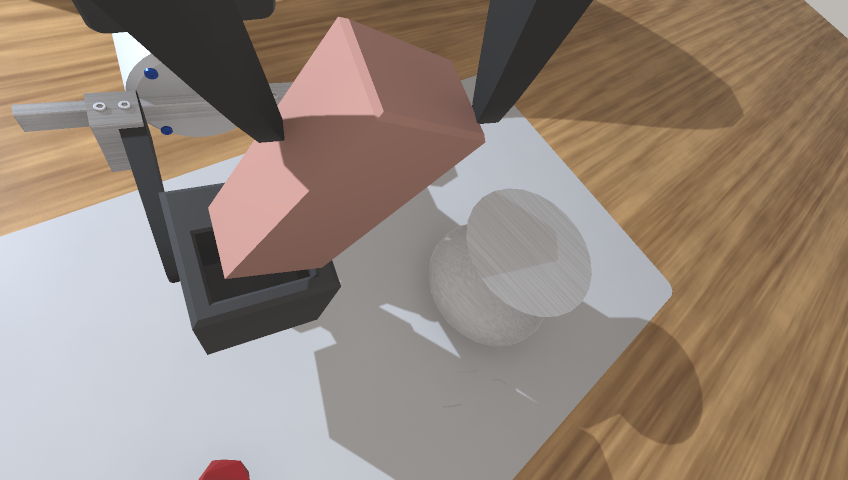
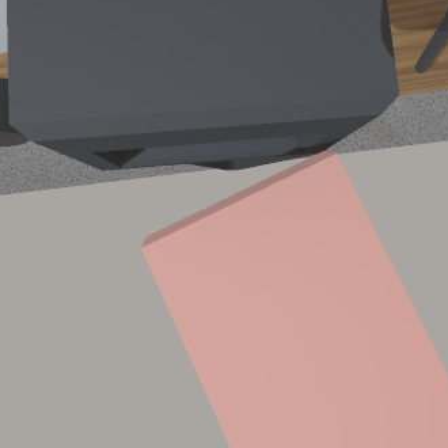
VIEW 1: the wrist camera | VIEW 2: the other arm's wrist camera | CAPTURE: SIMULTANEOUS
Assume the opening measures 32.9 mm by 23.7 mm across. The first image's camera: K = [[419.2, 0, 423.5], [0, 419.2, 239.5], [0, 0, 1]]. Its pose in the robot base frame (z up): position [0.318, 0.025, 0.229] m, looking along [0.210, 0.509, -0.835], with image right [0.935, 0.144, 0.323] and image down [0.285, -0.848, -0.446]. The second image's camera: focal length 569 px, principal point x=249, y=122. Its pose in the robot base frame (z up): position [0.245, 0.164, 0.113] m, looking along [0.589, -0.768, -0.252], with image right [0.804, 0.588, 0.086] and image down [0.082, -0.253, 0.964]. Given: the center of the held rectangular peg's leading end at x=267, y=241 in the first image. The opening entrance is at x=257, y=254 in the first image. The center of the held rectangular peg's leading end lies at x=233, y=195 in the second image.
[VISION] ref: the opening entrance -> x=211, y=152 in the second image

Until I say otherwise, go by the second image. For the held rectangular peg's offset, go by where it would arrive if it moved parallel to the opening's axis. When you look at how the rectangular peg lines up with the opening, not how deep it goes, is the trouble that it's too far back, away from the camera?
No
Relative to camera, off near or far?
Near
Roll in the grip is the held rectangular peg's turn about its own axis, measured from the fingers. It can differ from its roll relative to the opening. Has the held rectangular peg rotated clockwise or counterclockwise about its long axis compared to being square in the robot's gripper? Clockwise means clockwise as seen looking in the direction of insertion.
counterclockwise
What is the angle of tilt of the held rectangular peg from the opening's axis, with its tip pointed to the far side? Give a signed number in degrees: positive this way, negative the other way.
-1
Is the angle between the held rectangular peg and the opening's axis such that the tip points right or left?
left
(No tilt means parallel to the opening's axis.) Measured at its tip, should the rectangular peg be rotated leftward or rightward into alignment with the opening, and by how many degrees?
Rightward, 21°
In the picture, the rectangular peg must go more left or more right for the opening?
More left
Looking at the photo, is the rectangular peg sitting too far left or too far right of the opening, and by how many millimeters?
Too far right, 3.1 mm
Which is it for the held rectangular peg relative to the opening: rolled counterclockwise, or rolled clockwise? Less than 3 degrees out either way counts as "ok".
ok
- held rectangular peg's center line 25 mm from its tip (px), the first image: x=303, y=204
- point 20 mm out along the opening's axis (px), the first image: x=259, y=231
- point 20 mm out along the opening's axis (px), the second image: x=220, y=273
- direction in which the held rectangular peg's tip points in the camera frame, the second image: [-0.43, -0.89, 0.12]
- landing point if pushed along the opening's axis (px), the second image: x=229, y=150
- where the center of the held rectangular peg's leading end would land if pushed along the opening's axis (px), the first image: x=266, y=249
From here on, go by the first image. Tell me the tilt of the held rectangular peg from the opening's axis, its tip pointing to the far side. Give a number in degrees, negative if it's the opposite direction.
-7
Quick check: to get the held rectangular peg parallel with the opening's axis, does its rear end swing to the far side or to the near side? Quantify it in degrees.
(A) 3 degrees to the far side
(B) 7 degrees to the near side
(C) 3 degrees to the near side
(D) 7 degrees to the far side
B
